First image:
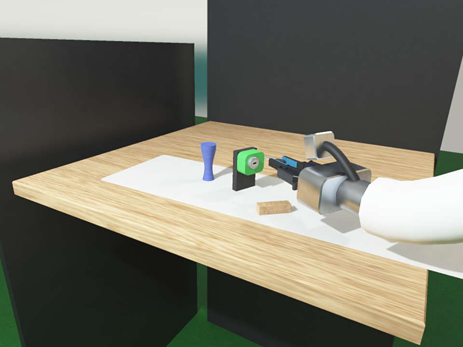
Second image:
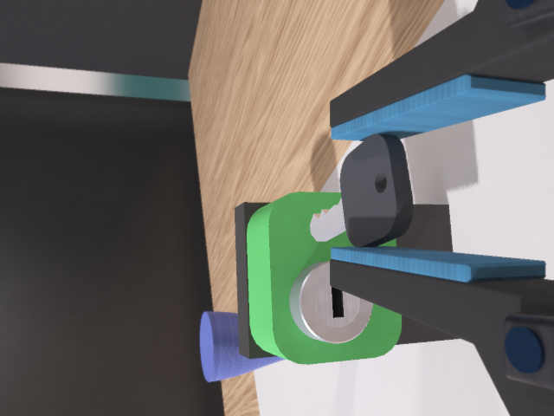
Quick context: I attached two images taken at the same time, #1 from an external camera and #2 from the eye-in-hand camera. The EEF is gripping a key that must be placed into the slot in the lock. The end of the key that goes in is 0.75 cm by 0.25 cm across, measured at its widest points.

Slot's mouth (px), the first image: (254, 163)
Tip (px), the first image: (266, 157)
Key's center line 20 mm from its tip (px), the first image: (274, 160)
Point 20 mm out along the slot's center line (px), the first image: (262, 166)
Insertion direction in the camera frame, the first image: [-0.62, -0.29, 0.73]
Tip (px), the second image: (314, 229)
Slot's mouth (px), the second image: (337, 301)
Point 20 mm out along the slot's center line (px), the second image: (376, 304)
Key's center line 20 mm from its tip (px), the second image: (352, 205)
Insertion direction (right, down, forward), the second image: [-0.32, 0.13, 0.94]
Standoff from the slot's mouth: 9.7 mm
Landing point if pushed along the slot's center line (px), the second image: (300, 233)
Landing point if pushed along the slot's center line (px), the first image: (262, 156)

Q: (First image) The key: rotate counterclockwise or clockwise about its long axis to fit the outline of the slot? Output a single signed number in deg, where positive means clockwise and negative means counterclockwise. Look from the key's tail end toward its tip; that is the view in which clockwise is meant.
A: 0

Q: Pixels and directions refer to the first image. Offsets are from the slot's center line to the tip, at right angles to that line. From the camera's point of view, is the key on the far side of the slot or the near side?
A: The far side

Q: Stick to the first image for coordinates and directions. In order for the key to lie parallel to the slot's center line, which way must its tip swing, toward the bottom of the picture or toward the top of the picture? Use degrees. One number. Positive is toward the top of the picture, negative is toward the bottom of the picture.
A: 3

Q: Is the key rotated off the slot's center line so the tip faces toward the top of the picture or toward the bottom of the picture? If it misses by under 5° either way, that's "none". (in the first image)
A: none

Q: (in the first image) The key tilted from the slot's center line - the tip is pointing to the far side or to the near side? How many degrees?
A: 7° to the near side
